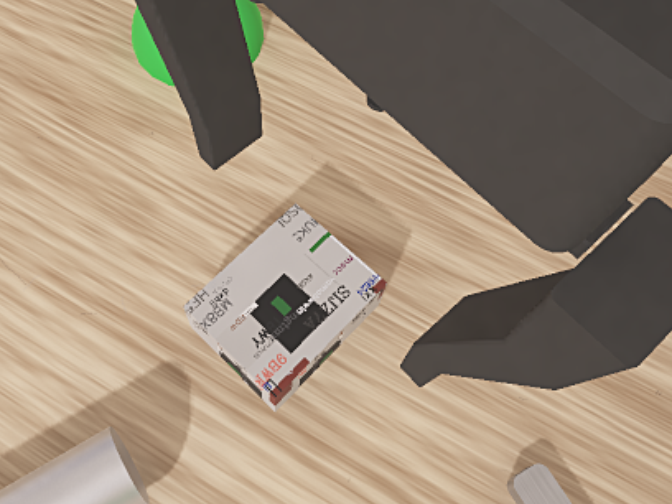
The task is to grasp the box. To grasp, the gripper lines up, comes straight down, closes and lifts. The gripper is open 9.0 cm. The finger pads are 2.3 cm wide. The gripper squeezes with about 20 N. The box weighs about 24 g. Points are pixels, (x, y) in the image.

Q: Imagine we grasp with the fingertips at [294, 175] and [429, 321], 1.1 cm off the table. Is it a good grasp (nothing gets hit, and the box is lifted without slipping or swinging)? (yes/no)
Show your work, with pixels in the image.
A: Way in: clear.
The fingers overlap it by 1.7 cm from their tips.
They only catch its edge, so the first finger pushes it aside.
Answer: no
